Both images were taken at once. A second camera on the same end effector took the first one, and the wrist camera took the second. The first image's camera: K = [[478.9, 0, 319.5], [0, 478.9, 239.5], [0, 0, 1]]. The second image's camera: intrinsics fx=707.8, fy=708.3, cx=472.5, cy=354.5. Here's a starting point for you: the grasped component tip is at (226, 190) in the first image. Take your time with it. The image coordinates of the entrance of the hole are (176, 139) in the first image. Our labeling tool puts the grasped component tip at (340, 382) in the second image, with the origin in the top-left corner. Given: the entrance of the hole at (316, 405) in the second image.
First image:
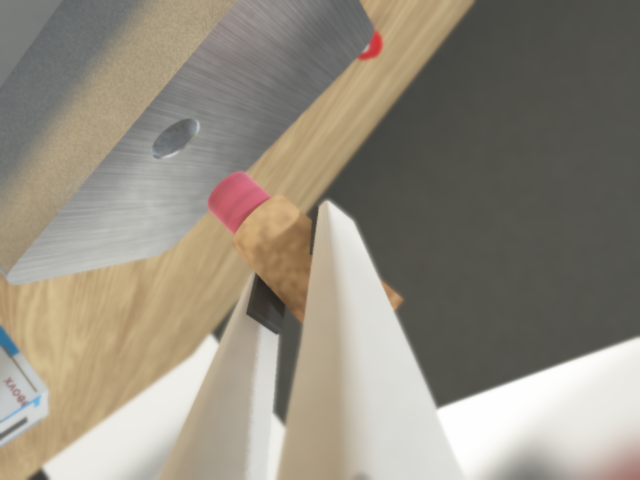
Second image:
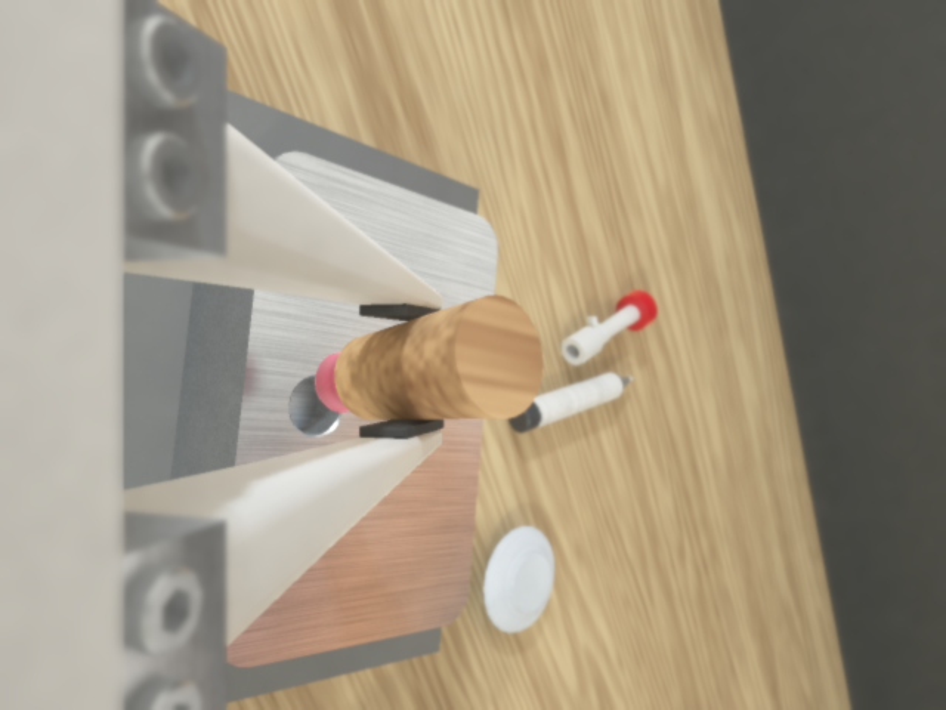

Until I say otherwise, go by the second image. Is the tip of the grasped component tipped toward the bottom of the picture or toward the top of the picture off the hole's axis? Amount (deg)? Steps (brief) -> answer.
Tip at (340, 382)
30 mm back along its center line: (432, 367)
If it were straight, that would be at (436, 388)
The difference has a component of 20.5 px toward the top of the picture
At about 5.64 px/mm, that's 20.5 / 5.64 = 3.6 mm
Its back end leans asin(3.6 / 30) = 7° that way, so its tip points toward the bottom of the picture
Answer: down, 7 degrees
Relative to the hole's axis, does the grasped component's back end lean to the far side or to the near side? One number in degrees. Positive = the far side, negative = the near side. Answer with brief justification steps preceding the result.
If it were straight, the grasped component would be seen about 34° from end-on
It's seen about 33° from end-on
Its back end leans 34 - 33 = 1° to the near side, so its tip points to the far side
Answer: -1
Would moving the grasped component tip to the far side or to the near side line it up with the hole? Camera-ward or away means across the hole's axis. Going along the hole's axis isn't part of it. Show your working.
The second image: tip at (340, 382), hole at (316, 405)
The first image: tip at (226, 190), hole at (176, 139)
Let g be the gap along the axis, d the offset away from the second image's camera, and s the offset downward in the second image
s ≈ -5.6 mm
In the second image it looks 4.1 mm out along the axis: 0.54 g + 0.84 d + 0.02 s = 4.1
In the first image it looks 16.1 mm out along the axis: 0.9 g + 0.41 d + 0.17 s = 16.1
Solving: g = 23.6 mm, d = -10.1 mm
Answer: far side
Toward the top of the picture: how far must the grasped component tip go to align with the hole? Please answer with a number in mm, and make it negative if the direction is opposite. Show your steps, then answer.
Tip at (340, 382), hole at (316, 405)
Gap along the axis ≈ 23.4 mm
Pushed straight in, it lands at (282, 379)
Its miss has a component of 23.7 px toward the top of the picture
Scale that way ≈ 4.25 px/mm
Offset = 23.7 / 4.25 = 5.6 mm
Answer: -5.6
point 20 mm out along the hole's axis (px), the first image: (222, 195)
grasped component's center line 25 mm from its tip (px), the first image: (300, 262)
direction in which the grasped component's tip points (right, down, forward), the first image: [-0.71, -0.68, 0.19]
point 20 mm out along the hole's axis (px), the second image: (366, 411)
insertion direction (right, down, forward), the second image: [-0.70, -0.01, 0.71]
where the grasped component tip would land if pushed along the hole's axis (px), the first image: (166, 118)
